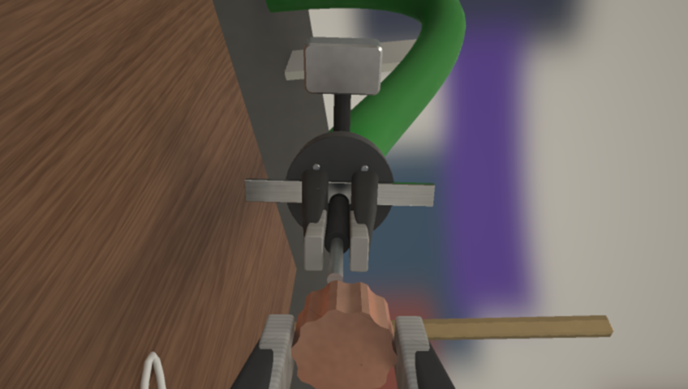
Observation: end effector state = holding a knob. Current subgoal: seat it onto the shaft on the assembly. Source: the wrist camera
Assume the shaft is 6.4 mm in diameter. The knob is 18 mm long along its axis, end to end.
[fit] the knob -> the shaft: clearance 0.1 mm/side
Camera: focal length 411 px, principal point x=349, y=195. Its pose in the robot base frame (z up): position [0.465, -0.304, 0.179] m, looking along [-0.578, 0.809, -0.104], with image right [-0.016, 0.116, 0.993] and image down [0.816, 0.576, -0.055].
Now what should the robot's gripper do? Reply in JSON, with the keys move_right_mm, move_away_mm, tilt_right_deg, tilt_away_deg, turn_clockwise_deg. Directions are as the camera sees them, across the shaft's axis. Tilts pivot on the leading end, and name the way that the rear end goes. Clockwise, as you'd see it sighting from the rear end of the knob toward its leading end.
{"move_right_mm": -4.1, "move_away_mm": -1.1, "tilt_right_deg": 0, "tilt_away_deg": 0, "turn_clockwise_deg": 0}
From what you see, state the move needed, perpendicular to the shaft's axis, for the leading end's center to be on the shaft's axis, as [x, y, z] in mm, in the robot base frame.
[-0.7, -1.4, -3.9]
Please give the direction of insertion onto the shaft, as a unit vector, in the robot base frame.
[-0.78, 0.61, -0.09]
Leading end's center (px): x=344, y=321
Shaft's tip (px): x=335, y=280
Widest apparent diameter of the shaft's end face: 16 px
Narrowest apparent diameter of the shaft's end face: 14 px
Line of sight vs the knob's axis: 34°
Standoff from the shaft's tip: 28 mm
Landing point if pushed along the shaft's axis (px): x=344, y=282
